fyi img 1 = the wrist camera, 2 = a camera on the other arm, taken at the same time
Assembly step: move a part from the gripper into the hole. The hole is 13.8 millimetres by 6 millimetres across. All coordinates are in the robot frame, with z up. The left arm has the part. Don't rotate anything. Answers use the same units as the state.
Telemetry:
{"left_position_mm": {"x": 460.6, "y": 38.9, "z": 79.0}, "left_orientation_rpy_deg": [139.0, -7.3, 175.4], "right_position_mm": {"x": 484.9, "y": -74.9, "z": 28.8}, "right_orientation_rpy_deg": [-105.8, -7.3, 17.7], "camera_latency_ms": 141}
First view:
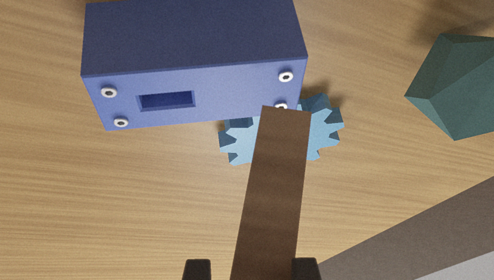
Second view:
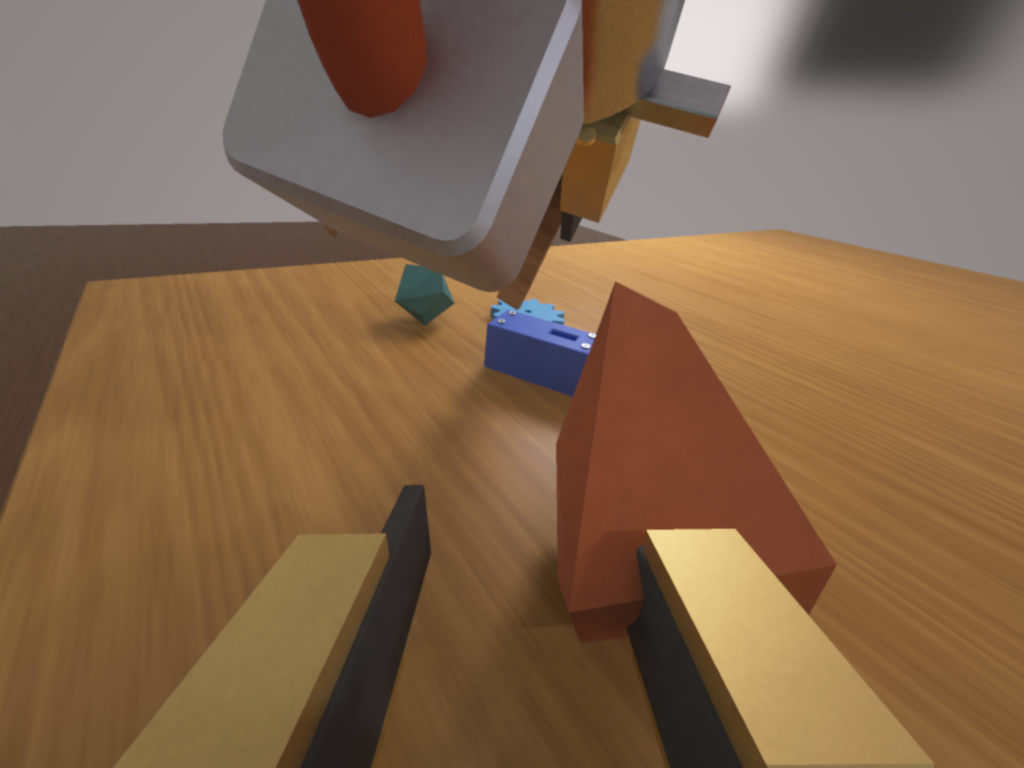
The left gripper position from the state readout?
{"x": 460.6, "y": 38.9, "z": 79.0}
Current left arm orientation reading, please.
[139.0, -7.3, 175.4]
